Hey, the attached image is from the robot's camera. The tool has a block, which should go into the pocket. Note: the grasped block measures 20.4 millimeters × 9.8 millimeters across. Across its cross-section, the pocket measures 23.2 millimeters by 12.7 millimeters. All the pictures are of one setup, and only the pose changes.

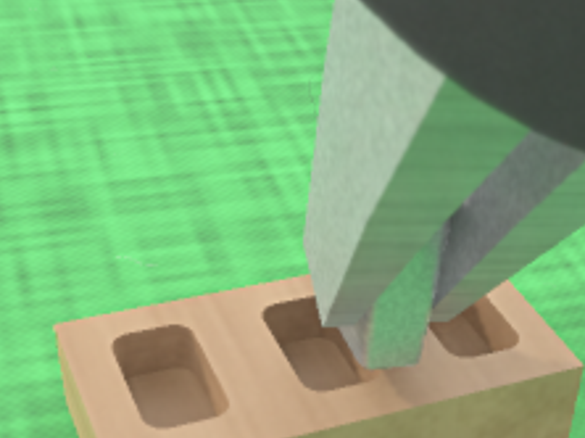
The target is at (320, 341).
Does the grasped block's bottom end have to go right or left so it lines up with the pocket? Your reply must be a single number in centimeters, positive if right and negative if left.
-0.75
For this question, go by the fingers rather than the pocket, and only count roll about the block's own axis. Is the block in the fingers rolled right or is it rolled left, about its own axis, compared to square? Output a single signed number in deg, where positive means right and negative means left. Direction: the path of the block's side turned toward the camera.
0
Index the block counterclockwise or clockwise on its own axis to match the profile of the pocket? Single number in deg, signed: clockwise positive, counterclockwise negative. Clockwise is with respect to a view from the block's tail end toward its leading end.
-3

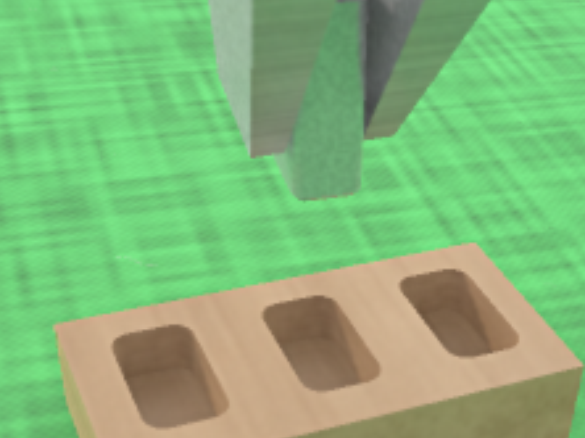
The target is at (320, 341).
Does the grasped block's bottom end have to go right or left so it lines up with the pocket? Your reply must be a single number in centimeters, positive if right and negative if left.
0.19
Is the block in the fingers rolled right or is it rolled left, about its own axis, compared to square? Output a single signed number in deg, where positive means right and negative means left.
-6
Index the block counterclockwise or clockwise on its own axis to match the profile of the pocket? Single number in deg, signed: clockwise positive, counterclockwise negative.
-6

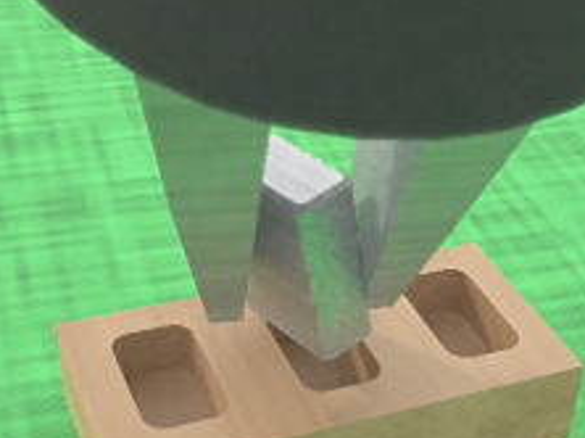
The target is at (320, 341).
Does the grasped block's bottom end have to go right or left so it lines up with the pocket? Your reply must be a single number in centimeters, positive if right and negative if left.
0.18
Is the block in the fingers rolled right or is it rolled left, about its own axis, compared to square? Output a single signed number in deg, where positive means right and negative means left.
30
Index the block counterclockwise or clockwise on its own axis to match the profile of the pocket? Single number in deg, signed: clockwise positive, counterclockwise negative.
19

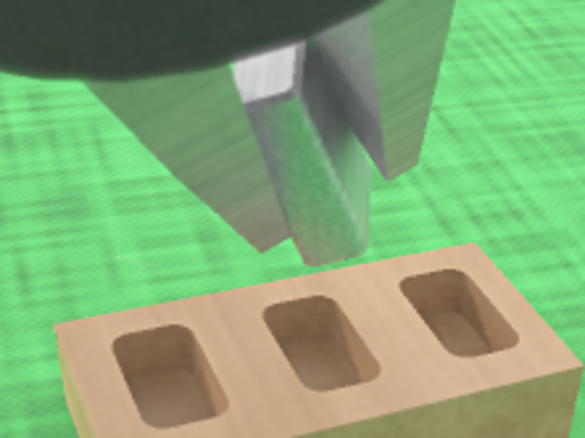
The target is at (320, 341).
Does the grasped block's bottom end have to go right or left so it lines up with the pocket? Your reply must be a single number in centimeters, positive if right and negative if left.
-0.24
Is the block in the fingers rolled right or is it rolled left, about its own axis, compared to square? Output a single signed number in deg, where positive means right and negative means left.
-26
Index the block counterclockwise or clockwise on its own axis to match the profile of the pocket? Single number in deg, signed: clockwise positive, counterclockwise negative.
-26

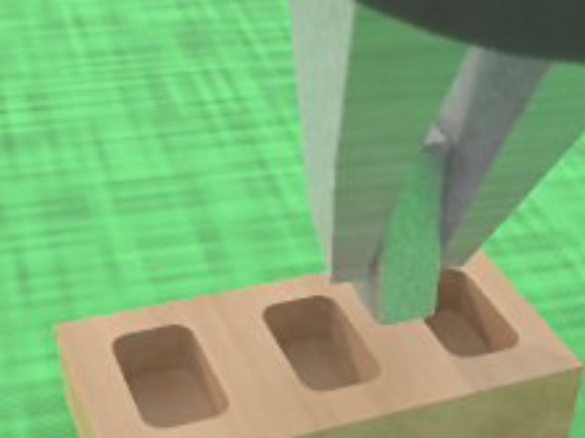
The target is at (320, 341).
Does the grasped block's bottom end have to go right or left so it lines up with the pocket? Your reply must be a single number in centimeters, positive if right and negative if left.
-0.92
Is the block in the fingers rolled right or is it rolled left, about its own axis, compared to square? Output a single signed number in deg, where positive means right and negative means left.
3
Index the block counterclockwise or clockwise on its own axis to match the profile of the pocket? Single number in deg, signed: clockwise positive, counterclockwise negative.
-3

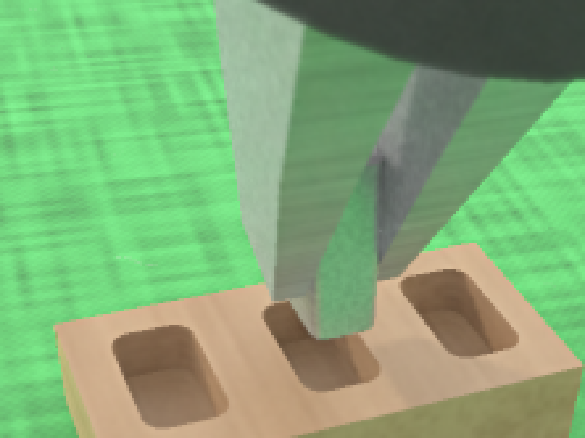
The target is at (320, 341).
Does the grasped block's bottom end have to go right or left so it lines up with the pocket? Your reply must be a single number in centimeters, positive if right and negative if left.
0.00
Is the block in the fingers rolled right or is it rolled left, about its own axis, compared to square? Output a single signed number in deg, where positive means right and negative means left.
0
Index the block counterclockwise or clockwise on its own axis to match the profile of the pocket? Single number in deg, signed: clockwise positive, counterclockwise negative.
0

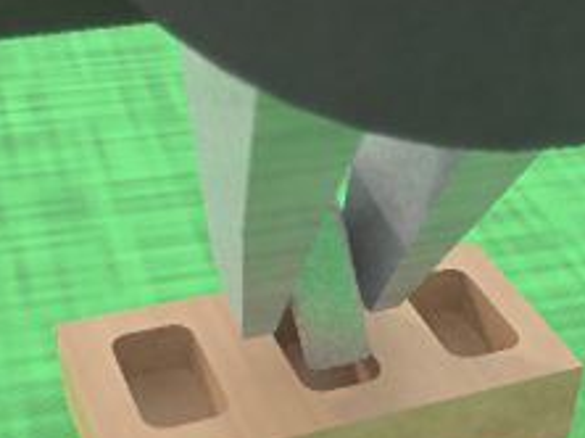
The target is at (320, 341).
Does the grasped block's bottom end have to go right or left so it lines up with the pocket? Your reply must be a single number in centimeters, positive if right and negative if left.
-0.17
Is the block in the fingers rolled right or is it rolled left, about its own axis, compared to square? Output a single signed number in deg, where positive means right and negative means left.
-13
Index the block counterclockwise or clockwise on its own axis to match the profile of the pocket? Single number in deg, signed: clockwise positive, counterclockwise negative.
-13

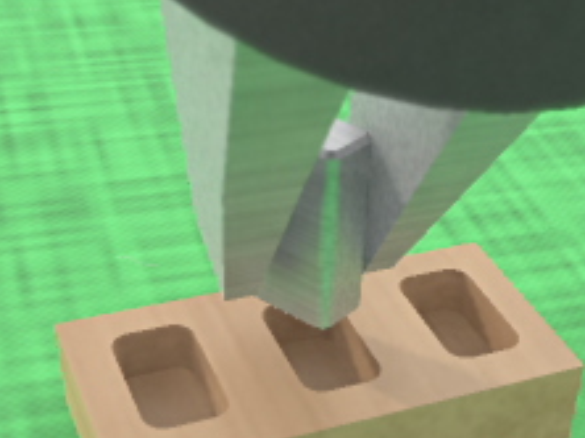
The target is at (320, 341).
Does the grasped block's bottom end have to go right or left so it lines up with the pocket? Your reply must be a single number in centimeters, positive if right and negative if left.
0.45
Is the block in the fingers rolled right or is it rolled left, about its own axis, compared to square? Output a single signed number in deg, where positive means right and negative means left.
30
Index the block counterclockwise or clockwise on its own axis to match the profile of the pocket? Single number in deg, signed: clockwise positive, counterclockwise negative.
30
